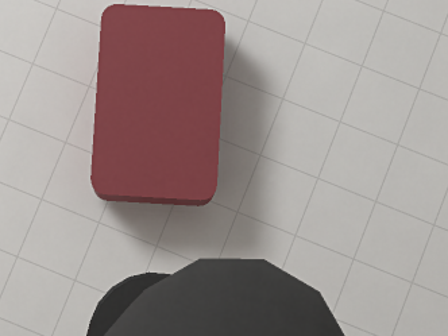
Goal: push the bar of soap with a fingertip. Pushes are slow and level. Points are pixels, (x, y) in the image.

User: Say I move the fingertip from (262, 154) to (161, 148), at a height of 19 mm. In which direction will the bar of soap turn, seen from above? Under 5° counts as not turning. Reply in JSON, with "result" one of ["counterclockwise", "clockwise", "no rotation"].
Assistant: {"result": "clockwise"}
